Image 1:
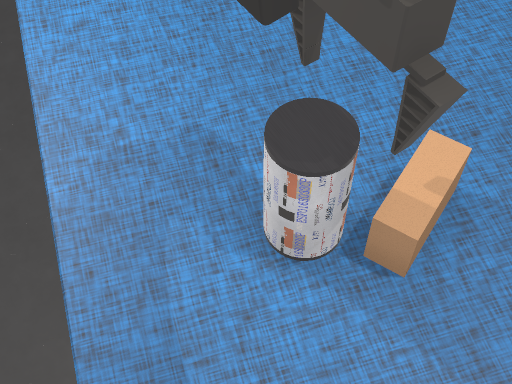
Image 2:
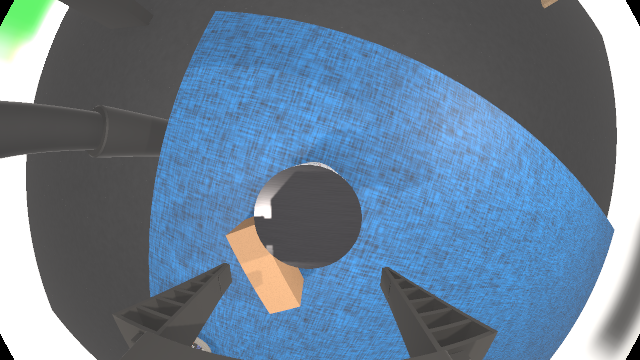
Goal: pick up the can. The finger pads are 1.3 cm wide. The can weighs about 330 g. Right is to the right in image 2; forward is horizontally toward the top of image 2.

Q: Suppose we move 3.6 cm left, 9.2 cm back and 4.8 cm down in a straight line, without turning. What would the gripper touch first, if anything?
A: Nothing
